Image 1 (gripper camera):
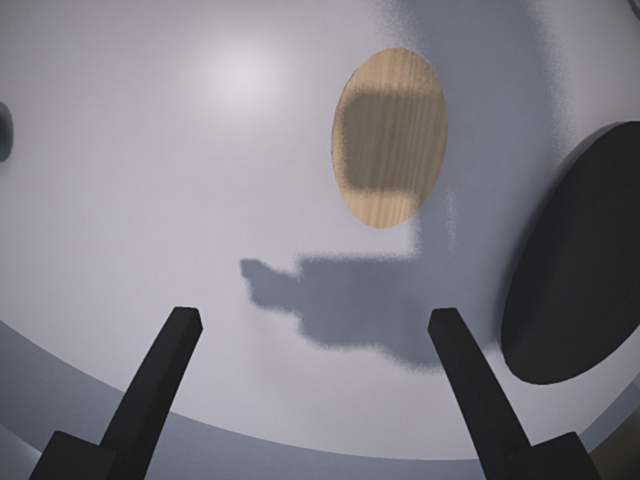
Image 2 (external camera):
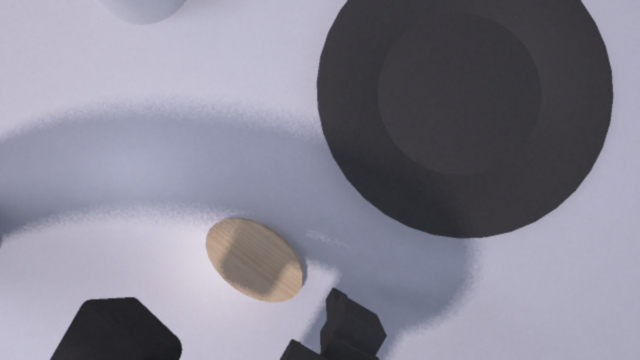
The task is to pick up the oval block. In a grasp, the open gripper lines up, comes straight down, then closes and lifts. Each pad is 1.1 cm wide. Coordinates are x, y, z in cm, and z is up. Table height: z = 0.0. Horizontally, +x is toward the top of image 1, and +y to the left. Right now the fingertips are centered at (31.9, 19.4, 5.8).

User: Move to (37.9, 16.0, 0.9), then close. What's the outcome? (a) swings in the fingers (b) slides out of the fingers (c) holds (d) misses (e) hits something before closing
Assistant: c

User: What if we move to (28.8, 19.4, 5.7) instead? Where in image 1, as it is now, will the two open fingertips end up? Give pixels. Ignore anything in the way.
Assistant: (217, 374) and (414, 374)

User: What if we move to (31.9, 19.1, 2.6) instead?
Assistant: (228, 277) and (415, 278)
